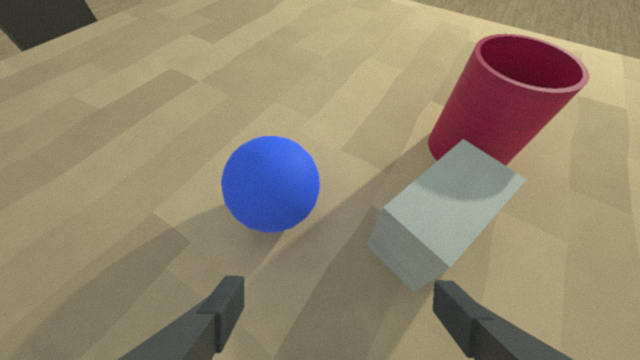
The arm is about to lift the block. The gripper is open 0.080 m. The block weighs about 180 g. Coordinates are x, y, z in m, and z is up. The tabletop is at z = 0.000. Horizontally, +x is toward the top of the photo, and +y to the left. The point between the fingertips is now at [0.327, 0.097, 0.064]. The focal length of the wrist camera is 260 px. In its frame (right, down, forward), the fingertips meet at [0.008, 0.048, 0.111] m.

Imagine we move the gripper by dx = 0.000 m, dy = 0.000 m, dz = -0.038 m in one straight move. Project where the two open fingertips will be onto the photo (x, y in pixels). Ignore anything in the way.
[260, 307] and [406, 310]

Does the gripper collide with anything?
No

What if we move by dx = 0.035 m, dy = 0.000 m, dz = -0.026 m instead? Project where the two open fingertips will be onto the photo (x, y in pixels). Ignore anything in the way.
[264, 238] and [401, 241]

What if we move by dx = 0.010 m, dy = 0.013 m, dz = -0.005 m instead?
[222, 270] and [395, 274]
